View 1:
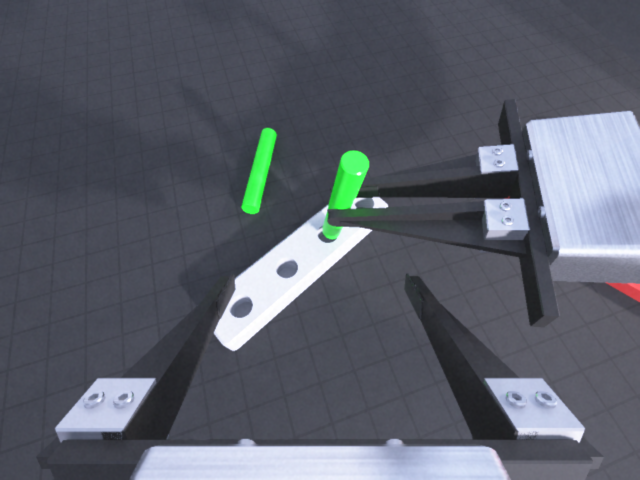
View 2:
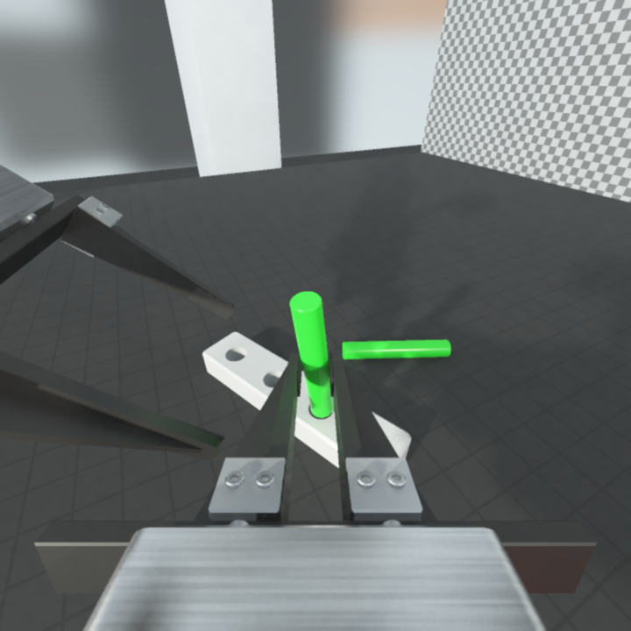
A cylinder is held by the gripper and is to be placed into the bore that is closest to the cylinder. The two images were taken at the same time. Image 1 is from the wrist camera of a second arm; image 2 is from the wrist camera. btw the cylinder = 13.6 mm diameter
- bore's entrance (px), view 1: [327, 233]
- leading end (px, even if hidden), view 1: [331, 230]
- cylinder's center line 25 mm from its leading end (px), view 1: [336, 215]
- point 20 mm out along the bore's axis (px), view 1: [328, 219]
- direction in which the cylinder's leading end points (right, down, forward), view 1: [-0.10, 0.36, 0.93]
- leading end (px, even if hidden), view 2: [322, 407]
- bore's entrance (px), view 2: [320, 408]
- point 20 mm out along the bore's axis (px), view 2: [321, 387]
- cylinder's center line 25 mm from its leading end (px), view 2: [318, 383]
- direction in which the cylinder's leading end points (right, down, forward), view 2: [0.10, 0.73, 0.67]
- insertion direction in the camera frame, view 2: [0.00, 0.80, 0.59]
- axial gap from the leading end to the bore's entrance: 4.2 mm
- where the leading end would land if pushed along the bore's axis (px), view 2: [322, 412]
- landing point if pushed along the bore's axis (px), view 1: [331, 233]

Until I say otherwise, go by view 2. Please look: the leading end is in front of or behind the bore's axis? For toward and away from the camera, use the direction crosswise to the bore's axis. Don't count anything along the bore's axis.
in front

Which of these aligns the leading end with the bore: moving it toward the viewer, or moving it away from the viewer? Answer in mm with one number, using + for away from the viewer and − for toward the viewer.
+2.5

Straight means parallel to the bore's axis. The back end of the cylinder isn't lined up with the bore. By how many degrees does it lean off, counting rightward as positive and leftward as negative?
-5°

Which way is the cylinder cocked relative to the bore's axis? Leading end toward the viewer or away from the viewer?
away

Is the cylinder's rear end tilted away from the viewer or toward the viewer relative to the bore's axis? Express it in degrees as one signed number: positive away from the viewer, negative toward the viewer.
-6

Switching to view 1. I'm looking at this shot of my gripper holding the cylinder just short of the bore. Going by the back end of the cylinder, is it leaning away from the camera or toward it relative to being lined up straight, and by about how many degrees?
Toward the camera, 6°

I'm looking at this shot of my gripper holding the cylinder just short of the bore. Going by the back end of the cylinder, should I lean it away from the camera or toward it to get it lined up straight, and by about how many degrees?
Away from the camera, 6°
